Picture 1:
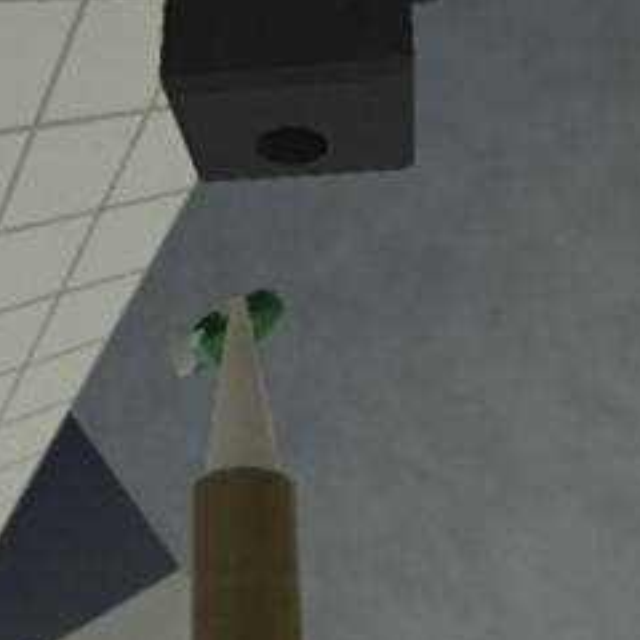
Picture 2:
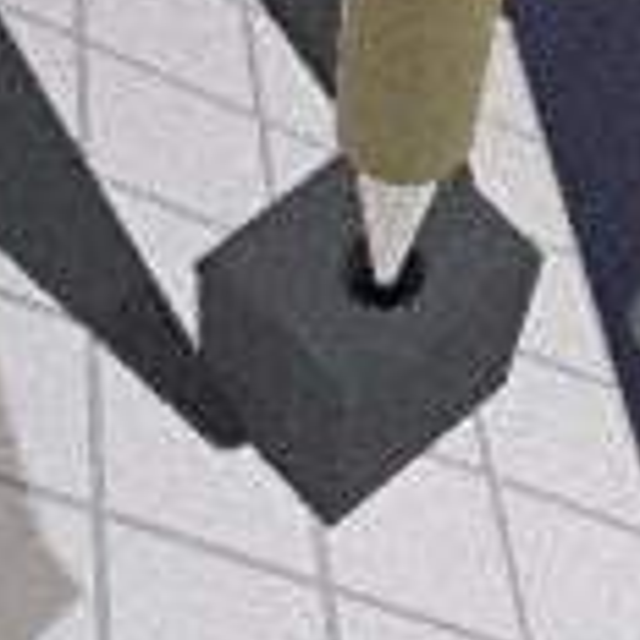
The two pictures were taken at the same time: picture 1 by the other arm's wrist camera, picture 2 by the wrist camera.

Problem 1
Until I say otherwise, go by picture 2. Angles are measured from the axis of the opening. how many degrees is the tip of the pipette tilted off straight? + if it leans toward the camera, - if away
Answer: +4.7°
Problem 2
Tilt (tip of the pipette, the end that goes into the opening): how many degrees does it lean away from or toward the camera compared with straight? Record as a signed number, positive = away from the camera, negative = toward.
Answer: -4.7°
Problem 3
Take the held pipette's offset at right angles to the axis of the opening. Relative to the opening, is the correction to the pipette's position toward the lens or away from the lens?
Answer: Away from the lens
